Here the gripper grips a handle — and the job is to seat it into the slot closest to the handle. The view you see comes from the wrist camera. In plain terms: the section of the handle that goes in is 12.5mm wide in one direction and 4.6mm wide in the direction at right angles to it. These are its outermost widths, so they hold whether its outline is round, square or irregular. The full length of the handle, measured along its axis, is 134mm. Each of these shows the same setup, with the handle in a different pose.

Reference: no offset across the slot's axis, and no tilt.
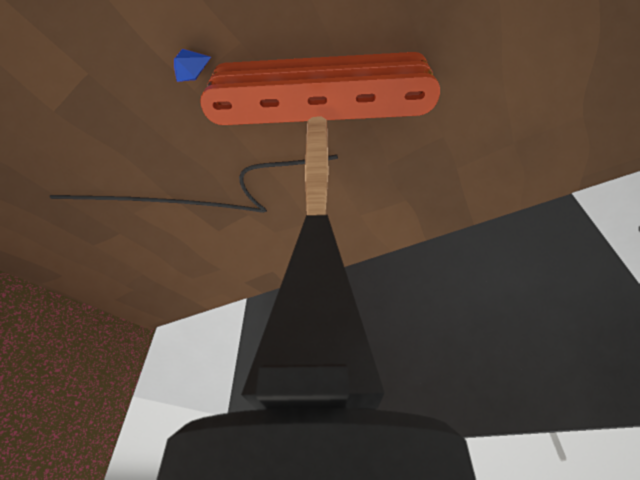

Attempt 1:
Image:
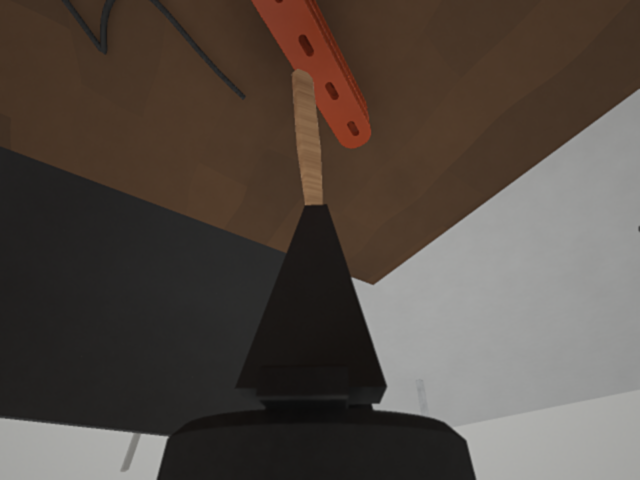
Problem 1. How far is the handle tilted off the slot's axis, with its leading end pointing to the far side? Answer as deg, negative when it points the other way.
-15

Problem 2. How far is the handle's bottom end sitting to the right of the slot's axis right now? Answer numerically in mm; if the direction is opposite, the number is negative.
-0.1

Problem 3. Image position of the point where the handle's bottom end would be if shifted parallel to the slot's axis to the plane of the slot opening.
[305, 48]

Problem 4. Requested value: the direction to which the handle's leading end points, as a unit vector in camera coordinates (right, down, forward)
[-0.09, -0.91, 0.41]

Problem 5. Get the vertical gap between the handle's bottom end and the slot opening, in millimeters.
39.1 mm

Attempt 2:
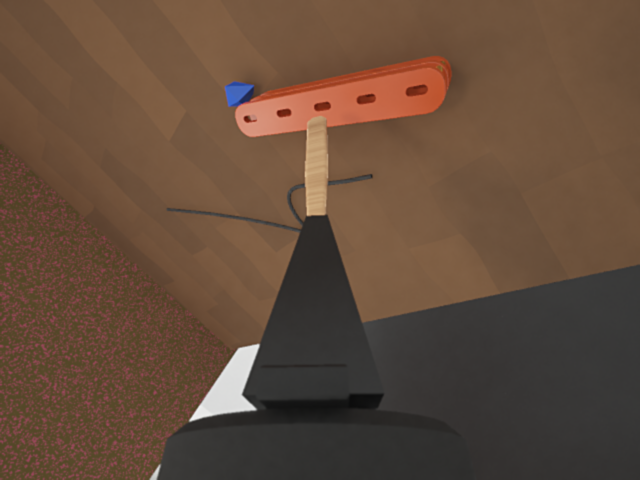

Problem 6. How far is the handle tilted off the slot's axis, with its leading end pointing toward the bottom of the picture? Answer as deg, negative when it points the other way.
-11

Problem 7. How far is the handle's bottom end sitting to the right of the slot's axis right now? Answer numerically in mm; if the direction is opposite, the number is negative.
9.4

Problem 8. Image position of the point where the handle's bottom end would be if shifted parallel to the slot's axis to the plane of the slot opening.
[334, 104]

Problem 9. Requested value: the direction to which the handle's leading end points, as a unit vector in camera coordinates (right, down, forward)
[0.00, -0.78, 0.63]

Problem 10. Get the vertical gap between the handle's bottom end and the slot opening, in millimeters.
31.2 mm

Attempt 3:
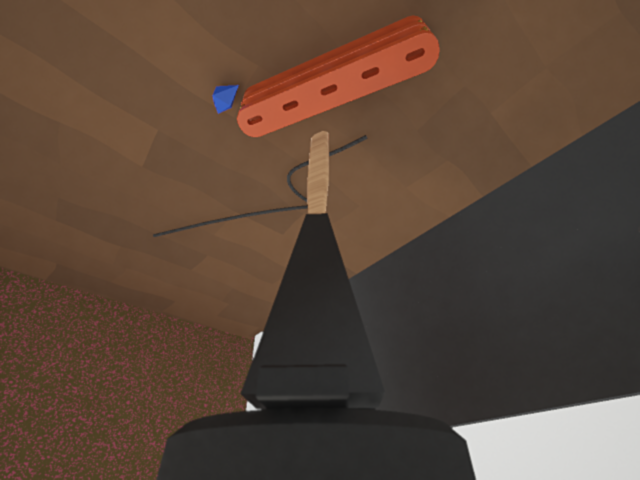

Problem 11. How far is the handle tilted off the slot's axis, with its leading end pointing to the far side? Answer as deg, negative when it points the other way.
5

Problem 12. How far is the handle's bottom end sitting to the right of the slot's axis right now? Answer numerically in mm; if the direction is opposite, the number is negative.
-8.2

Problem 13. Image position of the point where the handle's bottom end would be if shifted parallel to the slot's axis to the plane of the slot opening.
[318, 94]

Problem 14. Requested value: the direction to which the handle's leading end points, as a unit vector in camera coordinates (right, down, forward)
[0.02, -0.71, 0.71]

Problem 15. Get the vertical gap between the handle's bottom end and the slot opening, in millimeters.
57.5 mm

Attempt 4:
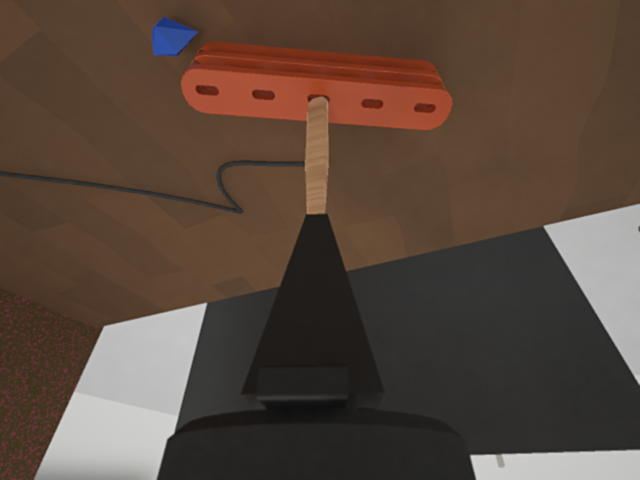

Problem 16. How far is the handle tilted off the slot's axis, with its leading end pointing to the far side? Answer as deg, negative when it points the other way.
-7

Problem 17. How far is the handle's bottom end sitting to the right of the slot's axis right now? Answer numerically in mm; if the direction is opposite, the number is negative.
-0.5

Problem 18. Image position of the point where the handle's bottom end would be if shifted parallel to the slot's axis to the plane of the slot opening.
[317, 99]

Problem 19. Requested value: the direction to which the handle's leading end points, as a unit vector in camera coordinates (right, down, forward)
[0.00, -0.85, 0.52]

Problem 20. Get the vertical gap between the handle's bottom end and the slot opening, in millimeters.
0.4 mm

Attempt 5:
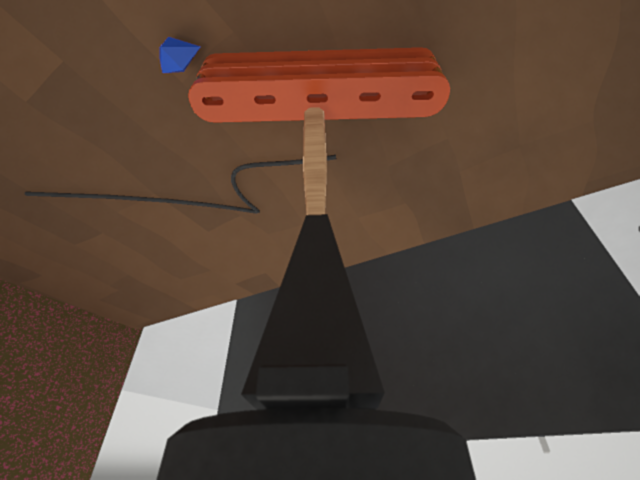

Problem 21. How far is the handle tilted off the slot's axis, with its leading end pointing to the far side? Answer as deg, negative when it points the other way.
-2

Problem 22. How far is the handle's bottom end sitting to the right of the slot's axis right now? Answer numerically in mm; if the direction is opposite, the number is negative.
-2.0

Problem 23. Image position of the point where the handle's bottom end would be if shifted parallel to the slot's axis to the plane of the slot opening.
[314, 103]

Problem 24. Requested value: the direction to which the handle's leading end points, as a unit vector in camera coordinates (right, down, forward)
[-0.02, -0.81, 0.58]

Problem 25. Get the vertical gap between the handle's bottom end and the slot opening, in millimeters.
7.6 mm

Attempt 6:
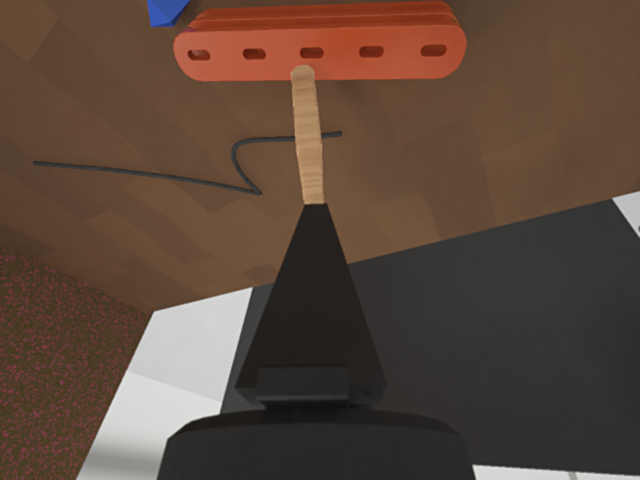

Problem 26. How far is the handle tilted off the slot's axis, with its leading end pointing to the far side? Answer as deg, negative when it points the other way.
-12

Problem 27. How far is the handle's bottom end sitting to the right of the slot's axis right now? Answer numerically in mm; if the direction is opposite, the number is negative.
-2.9

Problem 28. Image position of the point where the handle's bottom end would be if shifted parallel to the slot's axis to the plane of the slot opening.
[304, 59]

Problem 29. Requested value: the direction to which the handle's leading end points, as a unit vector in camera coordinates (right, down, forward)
[-0.08, -0.92, 0.39]

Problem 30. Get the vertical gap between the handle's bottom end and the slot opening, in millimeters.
10.2 mm

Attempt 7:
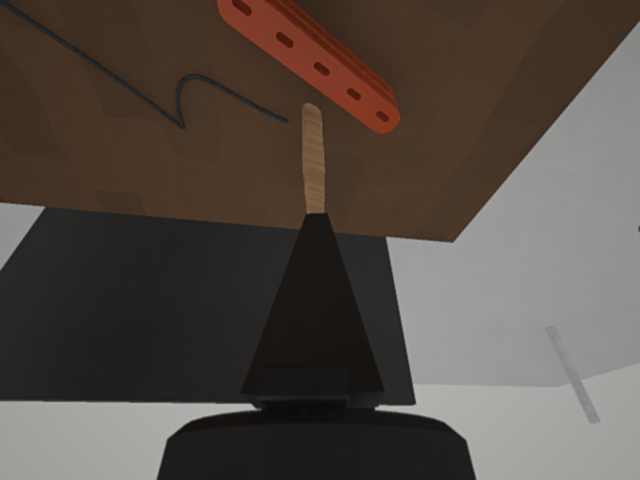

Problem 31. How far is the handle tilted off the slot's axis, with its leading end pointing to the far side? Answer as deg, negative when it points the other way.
-3

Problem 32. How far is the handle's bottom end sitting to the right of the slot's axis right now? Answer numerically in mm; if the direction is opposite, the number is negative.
-7.6

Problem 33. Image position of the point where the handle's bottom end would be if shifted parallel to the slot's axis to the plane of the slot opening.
[311, 59]

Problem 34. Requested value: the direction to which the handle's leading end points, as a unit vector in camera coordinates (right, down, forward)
[-0.04, -0.83, 0.56]

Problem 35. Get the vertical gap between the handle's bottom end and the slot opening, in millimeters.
65.3 mm
